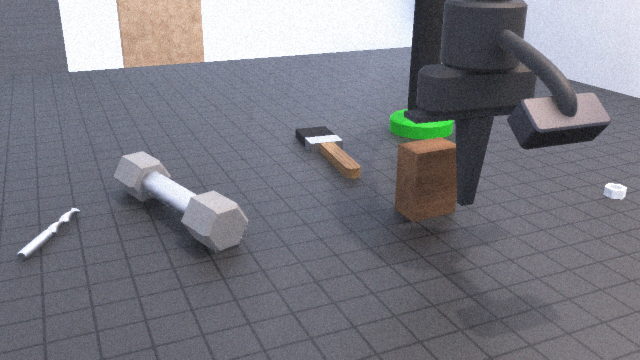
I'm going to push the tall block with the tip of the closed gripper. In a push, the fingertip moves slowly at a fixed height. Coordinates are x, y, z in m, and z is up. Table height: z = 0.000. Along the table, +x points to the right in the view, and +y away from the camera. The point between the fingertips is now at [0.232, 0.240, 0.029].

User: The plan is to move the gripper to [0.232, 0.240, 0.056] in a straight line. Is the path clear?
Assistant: Yes
